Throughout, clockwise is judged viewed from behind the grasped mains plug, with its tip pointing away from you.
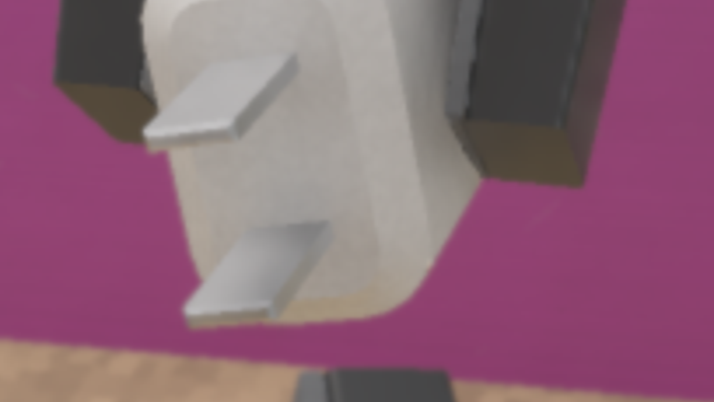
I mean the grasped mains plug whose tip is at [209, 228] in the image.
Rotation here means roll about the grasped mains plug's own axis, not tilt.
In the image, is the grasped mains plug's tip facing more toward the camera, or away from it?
toward
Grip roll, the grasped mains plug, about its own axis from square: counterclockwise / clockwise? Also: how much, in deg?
clockwise, 13°
